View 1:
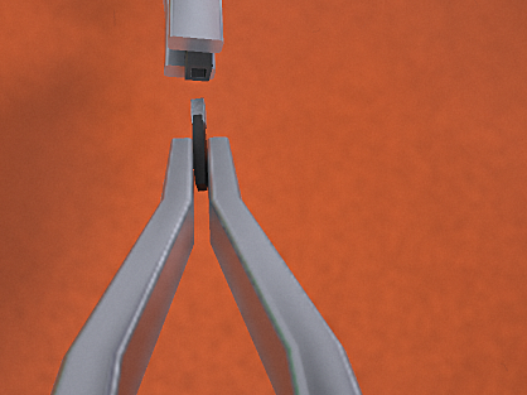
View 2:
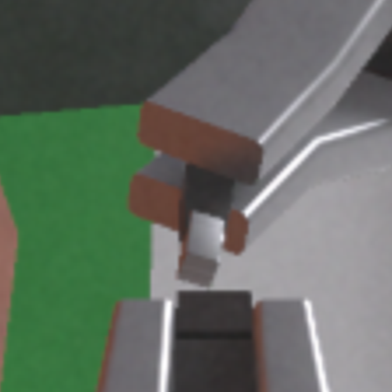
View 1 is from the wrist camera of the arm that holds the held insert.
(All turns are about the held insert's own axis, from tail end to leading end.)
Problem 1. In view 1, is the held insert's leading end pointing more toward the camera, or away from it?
away

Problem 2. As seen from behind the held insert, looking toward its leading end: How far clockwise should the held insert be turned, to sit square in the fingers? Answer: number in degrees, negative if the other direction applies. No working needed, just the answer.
+9
